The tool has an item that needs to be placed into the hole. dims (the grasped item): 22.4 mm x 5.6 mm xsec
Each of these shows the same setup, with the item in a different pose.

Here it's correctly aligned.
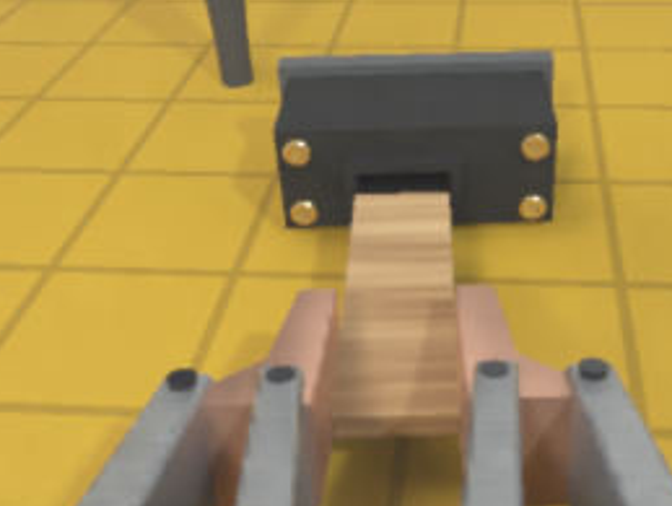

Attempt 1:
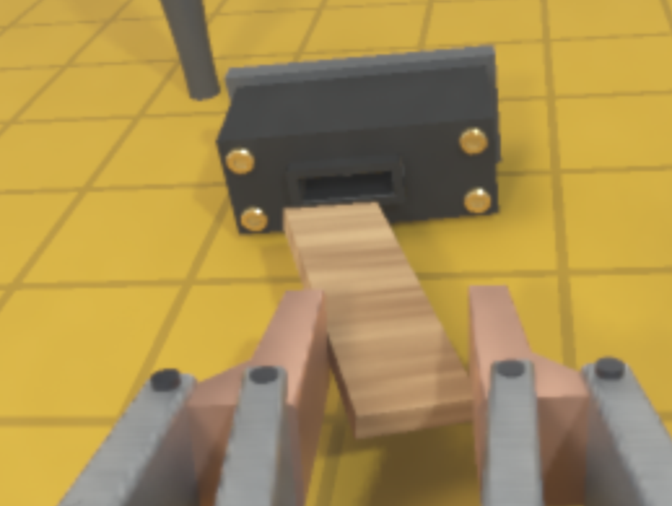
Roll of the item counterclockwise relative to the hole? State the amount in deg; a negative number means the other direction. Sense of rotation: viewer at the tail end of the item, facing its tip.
-11
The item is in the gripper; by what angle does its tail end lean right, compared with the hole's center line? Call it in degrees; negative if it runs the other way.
+16
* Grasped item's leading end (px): (330, 215)
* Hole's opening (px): (346, 187)
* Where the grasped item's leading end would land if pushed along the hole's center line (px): (335, 185)
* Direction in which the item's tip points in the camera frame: [-0.31, -0.49, 0.82]

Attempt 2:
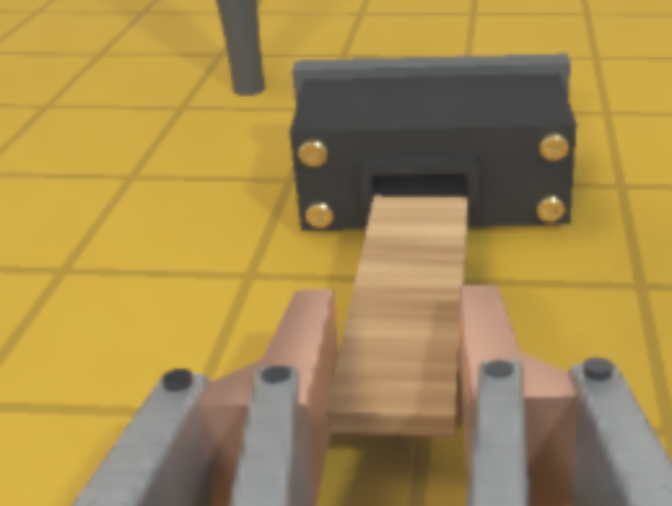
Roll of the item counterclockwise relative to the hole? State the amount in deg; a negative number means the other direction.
0
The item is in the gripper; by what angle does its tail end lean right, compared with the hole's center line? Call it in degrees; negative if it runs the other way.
-4
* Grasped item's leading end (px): (421, 206)
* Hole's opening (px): (420, 187)
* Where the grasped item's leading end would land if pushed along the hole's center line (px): (421, 194)
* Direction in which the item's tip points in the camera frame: [0.06, -0.53, 0.85]

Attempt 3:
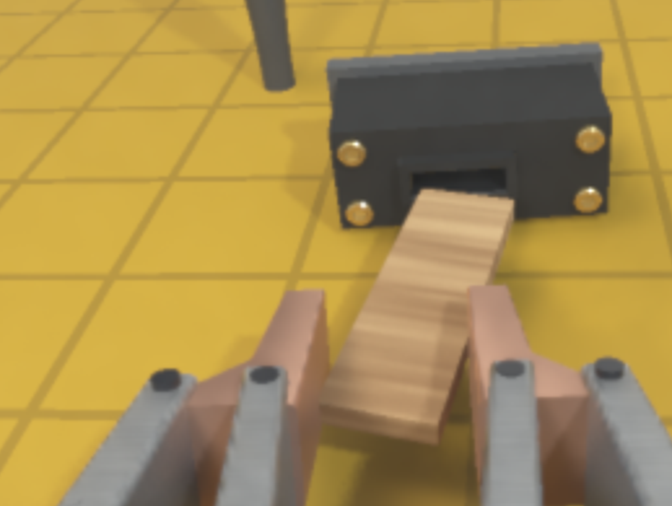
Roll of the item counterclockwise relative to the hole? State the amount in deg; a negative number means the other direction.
-2
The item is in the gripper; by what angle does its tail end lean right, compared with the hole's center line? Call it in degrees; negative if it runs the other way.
-15
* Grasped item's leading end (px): (467, 203)
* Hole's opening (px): (458, 182)
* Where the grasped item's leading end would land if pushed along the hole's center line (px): (466, 181)
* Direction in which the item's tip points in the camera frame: [0.25, -0.54, 0.80]

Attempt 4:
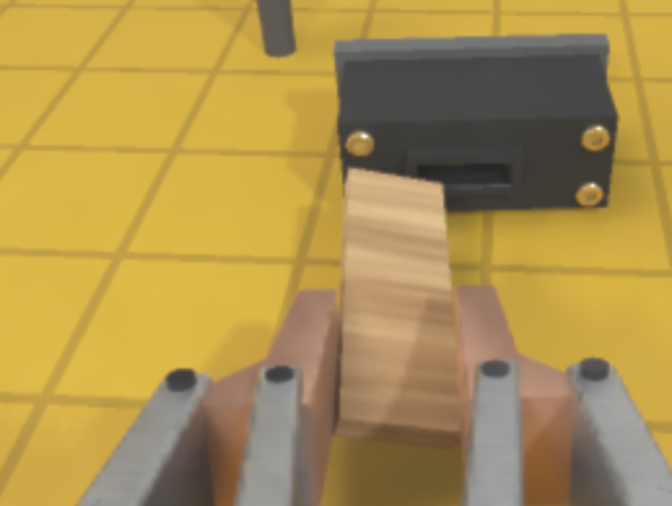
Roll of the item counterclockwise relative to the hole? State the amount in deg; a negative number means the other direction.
-16
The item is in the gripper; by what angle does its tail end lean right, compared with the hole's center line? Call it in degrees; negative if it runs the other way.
+2
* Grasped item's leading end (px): (393, 184)
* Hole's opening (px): (464, 175)
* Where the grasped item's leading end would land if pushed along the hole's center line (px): (394, 155)
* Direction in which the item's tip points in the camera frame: [-0.05, -0.63, 0.77]

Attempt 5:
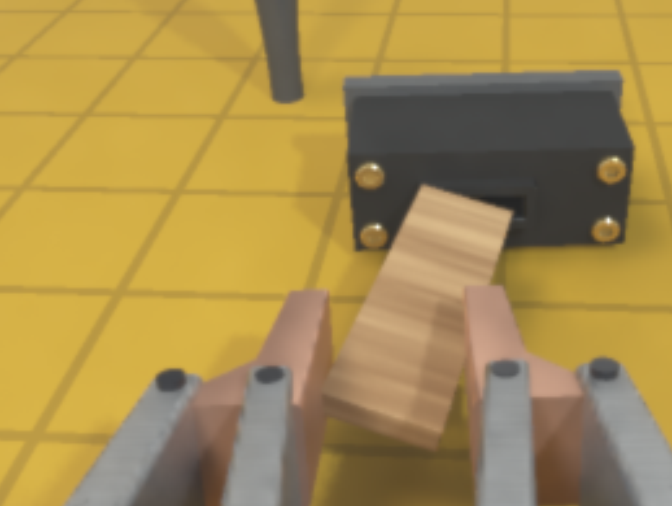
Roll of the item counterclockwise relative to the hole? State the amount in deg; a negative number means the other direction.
-12
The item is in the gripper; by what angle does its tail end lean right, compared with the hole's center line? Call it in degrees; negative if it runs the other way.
-15
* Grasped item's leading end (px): (465, 207)
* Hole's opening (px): (476, 209)
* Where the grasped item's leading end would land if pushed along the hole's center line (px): (464, 198)
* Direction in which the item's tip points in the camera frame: [0.24, -0.52, 0.82]

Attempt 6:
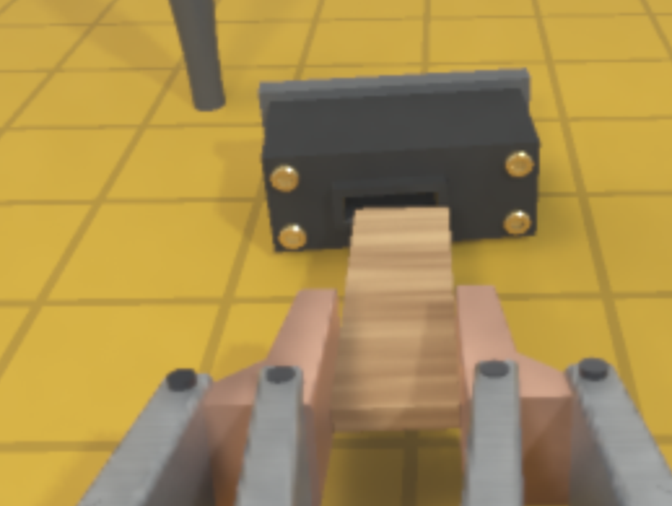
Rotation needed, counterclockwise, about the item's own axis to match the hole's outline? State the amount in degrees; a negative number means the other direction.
0
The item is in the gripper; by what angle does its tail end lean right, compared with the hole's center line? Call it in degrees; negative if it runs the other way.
-4
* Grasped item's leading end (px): (402, 218)
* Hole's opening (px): (391, 207)
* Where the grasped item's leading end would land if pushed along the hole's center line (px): (400, 198)
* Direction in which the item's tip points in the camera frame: [-0.02, -0.47, 0.88]
